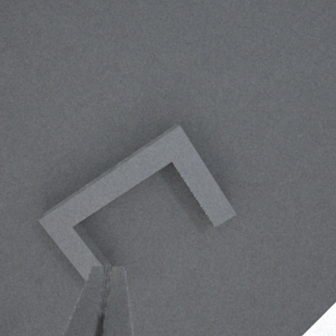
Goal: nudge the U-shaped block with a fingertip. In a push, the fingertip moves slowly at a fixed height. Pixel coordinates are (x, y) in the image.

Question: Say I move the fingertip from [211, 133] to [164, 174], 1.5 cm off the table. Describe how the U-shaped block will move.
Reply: It slides along with almost no turn.
